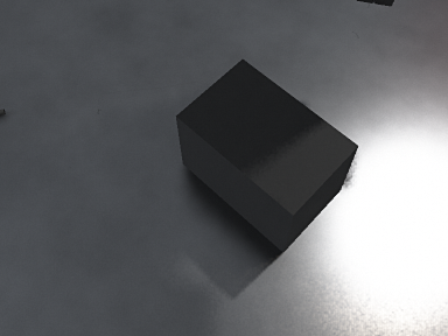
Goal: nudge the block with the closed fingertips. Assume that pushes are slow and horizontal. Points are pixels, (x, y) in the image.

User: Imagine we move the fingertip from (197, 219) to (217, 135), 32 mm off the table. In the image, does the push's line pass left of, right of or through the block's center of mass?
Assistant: Left of it

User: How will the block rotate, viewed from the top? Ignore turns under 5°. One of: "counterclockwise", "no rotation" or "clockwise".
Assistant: clockwise
